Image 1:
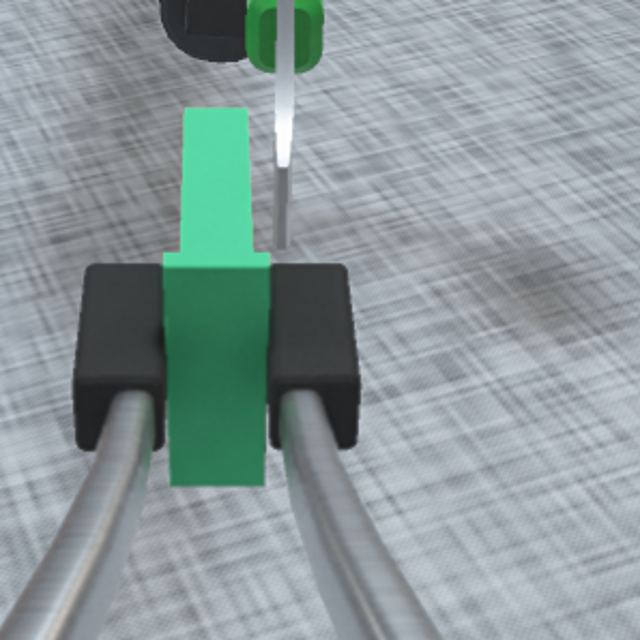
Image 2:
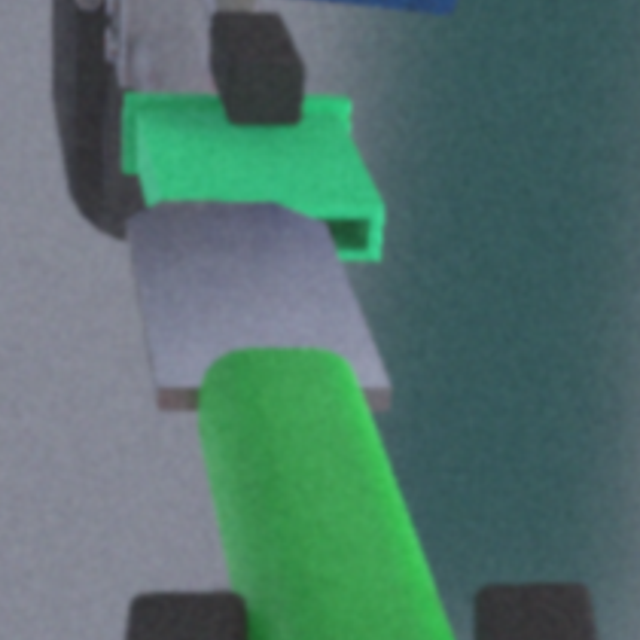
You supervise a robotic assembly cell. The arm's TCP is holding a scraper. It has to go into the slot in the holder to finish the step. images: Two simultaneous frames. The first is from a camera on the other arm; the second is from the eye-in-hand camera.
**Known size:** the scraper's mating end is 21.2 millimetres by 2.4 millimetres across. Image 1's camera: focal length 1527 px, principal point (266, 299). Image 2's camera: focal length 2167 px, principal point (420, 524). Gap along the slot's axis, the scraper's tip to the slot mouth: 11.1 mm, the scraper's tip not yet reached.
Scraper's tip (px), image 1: (282, 208)
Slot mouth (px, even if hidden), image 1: (216, 202)
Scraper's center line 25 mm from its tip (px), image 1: (283, 115)
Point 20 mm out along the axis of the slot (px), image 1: (216, 117)
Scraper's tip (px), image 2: (218, 205)
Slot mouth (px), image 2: (273, 234)
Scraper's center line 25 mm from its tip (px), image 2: (244, 293)
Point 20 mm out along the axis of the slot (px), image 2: (300, 308)
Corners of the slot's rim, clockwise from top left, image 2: (176, 218), (370, 218), (367, 250), (175, 251)
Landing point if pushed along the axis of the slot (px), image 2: (206, 167)
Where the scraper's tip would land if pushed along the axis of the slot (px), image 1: (285, 258)

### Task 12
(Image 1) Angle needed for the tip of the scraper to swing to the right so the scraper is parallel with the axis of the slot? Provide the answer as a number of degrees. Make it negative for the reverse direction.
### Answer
+2

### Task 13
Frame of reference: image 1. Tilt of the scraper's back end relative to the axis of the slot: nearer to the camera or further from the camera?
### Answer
Further

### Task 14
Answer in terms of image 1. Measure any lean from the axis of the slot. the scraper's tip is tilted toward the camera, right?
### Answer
yes

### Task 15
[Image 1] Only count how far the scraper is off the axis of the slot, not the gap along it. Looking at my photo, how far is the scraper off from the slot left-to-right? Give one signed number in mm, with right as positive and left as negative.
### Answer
+8 mm

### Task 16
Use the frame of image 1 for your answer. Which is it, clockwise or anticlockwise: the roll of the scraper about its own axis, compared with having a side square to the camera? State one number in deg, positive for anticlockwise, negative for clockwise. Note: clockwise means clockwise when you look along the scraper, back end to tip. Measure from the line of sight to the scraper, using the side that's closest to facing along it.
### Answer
0

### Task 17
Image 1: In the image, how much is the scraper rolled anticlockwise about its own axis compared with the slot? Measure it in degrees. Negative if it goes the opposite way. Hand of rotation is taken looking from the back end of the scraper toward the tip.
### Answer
0

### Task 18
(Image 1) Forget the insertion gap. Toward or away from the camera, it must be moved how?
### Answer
Toward the camera

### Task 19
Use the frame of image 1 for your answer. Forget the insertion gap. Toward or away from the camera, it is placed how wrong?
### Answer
Too far away from the camera

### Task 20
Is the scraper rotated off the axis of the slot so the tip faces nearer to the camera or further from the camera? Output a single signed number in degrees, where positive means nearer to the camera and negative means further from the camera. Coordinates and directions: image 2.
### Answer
-3

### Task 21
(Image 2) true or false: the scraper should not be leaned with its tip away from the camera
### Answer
true
